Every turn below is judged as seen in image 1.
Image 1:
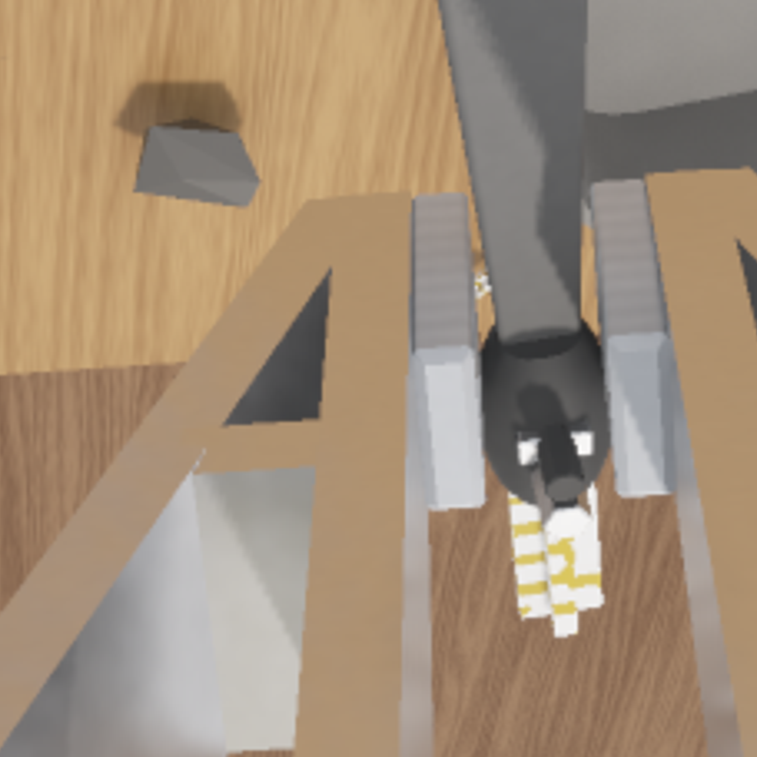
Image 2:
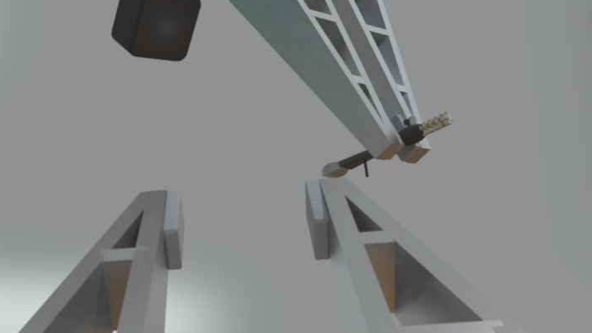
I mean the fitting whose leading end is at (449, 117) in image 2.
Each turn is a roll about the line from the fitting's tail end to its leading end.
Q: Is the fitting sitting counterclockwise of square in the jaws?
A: Yes
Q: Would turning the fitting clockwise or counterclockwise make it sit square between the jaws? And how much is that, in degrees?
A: Clockwise, 6.5°
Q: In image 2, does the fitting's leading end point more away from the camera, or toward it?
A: Toward
